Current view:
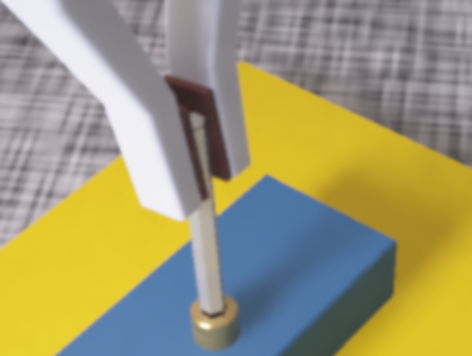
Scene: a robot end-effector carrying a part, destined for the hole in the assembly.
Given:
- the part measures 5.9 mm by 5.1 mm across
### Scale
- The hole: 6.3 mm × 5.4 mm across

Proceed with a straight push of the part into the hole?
Yes. It's lined up and straight, so slide it straight in.
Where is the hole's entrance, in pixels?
(214, 309)
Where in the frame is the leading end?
(213, 305)
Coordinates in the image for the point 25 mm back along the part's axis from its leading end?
(203, 223)
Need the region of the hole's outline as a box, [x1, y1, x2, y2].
[201, 299, 226, 318]
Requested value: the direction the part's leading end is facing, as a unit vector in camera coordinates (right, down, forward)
[0.04, 0.61, 0.79]
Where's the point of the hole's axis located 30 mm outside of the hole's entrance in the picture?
(203, 209)
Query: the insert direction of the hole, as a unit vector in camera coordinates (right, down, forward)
[0.03, 0.62, 0.78]
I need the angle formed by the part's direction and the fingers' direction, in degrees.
9
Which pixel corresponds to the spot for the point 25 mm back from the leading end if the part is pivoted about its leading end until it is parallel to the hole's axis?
(204, 222)
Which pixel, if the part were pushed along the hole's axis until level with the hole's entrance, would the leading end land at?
(213, 308)
